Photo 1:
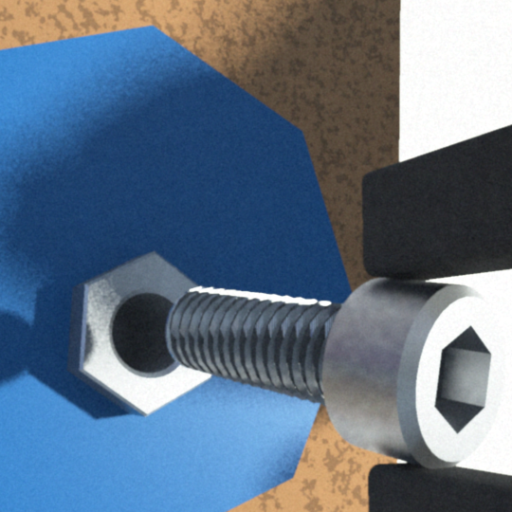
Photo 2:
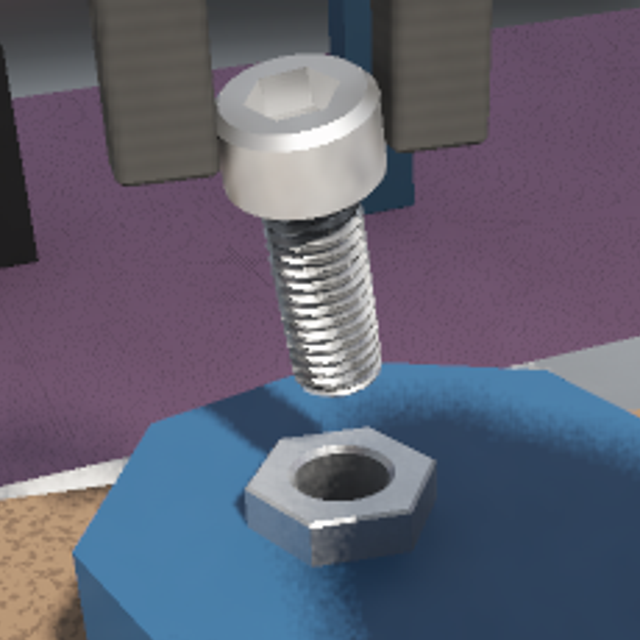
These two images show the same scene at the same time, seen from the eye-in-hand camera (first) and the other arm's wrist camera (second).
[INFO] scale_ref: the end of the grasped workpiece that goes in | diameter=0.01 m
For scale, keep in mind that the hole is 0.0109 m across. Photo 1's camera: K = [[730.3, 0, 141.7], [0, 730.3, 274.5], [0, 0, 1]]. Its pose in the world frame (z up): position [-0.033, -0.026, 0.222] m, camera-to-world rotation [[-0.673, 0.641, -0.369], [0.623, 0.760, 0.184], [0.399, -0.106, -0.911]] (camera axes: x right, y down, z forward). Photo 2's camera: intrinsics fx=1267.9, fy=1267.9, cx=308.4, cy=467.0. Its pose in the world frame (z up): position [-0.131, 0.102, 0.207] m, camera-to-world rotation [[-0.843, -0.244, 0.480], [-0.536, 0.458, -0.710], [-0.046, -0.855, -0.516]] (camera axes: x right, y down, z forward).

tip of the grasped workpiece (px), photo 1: [195, 327]
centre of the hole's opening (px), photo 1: [151, 332]
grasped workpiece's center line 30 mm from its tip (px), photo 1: [426, 372]
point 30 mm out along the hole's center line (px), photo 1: [278, 322]
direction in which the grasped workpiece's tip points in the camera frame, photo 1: [-0.60, -0.07, 0.80]
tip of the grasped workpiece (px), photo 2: [337, 368]
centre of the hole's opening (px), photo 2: [341, 472]
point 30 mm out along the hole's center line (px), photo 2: [331, 219]
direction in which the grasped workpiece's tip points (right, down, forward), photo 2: [0.14, 0.68, 0.72]
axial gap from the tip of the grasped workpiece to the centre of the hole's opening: 13 mm
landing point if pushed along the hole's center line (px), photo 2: [341, 471]
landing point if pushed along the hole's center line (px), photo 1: [150, 331]
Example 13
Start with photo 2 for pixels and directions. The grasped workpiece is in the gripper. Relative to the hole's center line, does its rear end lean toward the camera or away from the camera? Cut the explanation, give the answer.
toward
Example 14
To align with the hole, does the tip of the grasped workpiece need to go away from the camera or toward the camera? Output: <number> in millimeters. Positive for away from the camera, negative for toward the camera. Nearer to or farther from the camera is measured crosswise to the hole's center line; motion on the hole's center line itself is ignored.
0
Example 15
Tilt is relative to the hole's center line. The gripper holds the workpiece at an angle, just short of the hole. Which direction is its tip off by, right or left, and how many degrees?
Right, 5 degrees
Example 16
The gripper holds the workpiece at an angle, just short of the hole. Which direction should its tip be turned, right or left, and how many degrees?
Left, 5 degrees
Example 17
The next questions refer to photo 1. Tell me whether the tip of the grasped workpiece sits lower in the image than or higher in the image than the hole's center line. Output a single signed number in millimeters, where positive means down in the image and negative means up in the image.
0
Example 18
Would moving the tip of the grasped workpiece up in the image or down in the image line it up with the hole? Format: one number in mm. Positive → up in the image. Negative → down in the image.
0
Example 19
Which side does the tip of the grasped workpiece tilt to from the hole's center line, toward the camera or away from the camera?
toward
